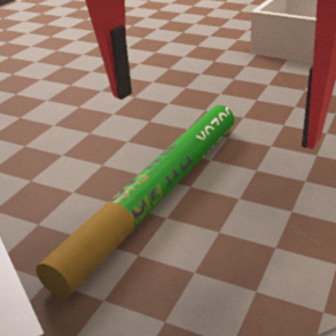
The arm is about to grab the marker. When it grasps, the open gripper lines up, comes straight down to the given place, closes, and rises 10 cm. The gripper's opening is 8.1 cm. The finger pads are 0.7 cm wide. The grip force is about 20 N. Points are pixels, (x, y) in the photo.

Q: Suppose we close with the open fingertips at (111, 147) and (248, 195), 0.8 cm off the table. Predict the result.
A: It's held firmly, and lifts cleanly.
